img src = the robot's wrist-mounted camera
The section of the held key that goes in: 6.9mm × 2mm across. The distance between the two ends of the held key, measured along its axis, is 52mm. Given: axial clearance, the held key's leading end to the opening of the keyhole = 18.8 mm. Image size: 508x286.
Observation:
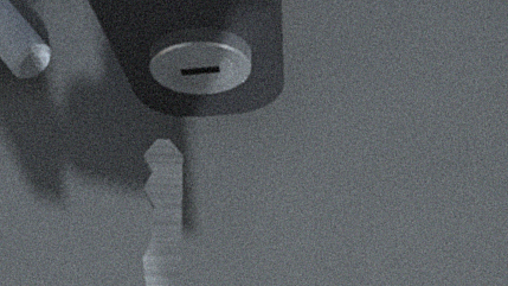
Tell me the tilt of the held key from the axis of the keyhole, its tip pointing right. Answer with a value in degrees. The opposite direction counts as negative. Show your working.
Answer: Tip at (163, 141)
20 mm back along its center line: (160, 250)
If it were straight, that would be at (161, 250)
The difference has a component of 0.5 px left
At about 5.96 px/mm, that's 0.5 / 5.96 = 0.1 mm
Its back end leans asin(0.1 / 20) = 0° that way
Final answer: 0
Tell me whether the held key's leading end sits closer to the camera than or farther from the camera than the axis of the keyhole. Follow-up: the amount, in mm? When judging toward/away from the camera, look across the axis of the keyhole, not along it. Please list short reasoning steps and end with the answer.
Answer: Tip at (163, 141), keyhole at (200, 70)
Gap along the axis ≈ 18.8 mm
Pushed straight in, it lands at (165, 47)
Its miss has a component of 22.7 px closer to the camera
Scale that way ≈ 2.78 px/mm
Offset = 22.7 / 2.78 = 8.2 mm
Final answer: 8.2 mm closer
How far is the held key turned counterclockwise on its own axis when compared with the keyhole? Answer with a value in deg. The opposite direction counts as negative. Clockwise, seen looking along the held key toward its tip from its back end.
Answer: -12
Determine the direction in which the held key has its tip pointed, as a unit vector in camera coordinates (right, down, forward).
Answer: [0.02, -0.95, 0.32]
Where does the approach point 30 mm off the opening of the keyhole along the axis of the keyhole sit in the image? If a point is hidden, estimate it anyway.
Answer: (199, 218)
